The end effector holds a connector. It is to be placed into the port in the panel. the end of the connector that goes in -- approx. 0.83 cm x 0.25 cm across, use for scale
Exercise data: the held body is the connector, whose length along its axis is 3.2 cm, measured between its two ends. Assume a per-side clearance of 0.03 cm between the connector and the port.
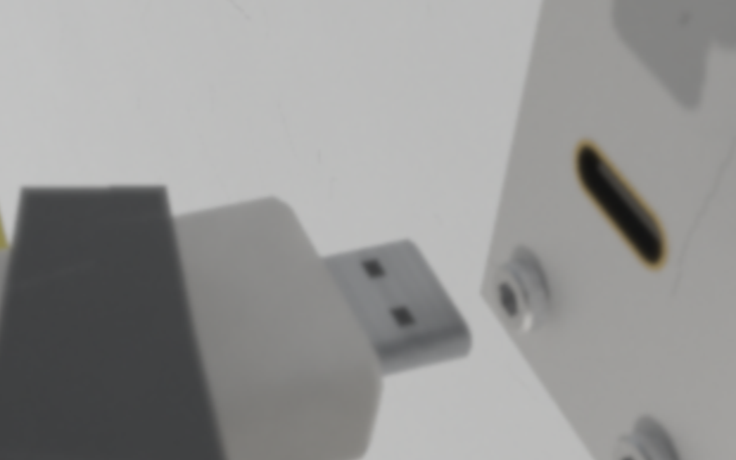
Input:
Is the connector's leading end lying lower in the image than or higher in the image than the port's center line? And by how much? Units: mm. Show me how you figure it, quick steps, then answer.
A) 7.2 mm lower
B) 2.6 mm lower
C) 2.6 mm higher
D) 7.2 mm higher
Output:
Leading end at x=438, y=295, port at x=619, y=203
Gap along the axis ≈ 12.1 mm
Pushed straight in, it lands at x=630, y=247
Its miss has a component of 45.9 px down in the image
Scale that way ≈ 17.68 px/mm
Offset = 45.9 / 17.68 = 2.6 mm
Answer: B
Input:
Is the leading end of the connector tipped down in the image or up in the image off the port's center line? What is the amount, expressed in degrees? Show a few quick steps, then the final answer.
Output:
Leading end at x=438, y=295
10 mm back along its center line: x=271, y=333
If it were straight, that would be at x=271, y=337
The difference has a component of 4.2 px up in the image
At about 18.78 px/mm, that's 4.2 / 18.78 = 0.2 mm
Its rear end leans asin(0.2 / 10) = 1° that way, so its leading end points down in the image
Answer: 1° down
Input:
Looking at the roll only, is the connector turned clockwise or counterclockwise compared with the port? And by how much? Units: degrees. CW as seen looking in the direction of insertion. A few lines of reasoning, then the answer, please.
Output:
Across its leading end, its midline runs from x=406, y=244 to x=473, y=350
Matched to the port, that would run from x=405, y=245 to x=474, y=348
So it's rolled about 1° clockwise
Answer: 1° clockwise
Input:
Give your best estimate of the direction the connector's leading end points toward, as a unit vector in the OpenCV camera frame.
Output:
[0.95, -0.17, 0.24]
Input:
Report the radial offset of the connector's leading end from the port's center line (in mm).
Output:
2.6
